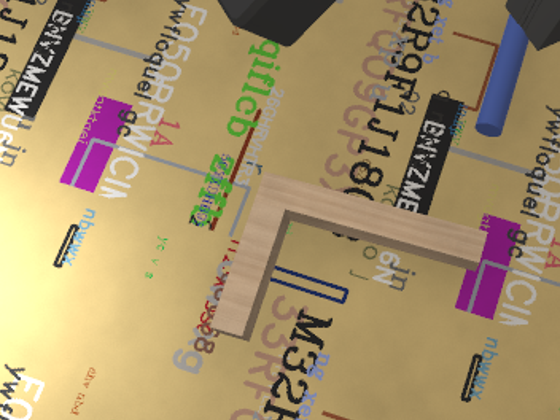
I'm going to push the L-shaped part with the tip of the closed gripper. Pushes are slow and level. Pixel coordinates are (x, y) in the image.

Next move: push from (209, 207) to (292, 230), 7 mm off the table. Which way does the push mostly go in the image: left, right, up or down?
right

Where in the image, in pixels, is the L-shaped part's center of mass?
(327, 239)

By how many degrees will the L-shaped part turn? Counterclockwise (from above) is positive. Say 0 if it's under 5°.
0
